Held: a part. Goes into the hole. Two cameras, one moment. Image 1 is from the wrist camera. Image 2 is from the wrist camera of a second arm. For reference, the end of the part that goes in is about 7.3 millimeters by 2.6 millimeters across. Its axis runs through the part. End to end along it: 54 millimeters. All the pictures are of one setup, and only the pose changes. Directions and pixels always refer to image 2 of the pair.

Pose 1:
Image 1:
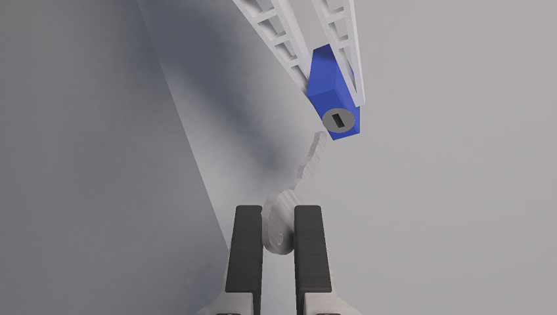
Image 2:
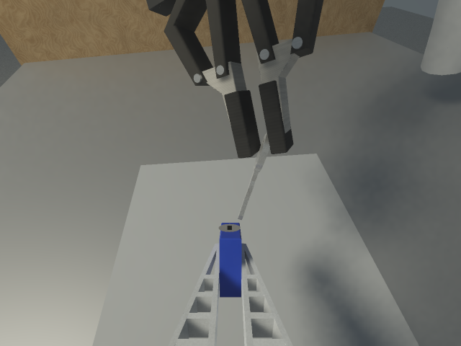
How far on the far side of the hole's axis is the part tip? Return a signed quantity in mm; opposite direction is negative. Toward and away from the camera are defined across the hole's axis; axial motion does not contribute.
-1
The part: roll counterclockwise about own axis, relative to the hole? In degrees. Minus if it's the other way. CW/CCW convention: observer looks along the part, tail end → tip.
-3
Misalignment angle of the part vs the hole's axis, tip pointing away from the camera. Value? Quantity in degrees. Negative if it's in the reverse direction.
-2
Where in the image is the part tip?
(239, 219)

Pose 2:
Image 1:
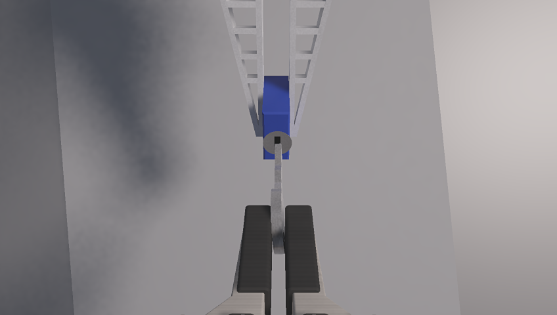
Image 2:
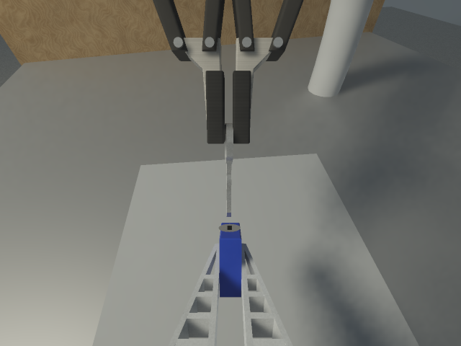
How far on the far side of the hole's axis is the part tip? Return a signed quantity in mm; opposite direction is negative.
-5
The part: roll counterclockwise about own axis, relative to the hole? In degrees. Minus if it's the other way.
4
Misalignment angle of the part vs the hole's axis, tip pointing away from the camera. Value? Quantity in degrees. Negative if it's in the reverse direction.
-3
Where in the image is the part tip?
(228, 216)
